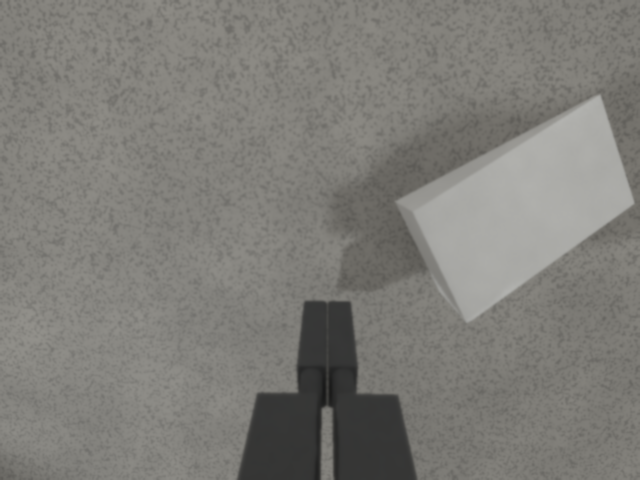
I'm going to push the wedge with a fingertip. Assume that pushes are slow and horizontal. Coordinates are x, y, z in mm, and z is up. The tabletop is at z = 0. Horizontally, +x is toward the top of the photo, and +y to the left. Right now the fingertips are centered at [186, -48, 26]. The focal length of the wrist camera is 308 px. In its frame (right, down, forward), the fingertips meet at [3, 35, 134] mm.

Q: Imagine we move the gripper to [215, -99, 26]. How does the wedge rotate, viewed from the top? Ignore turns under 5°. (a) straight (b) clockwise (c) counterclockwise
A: a
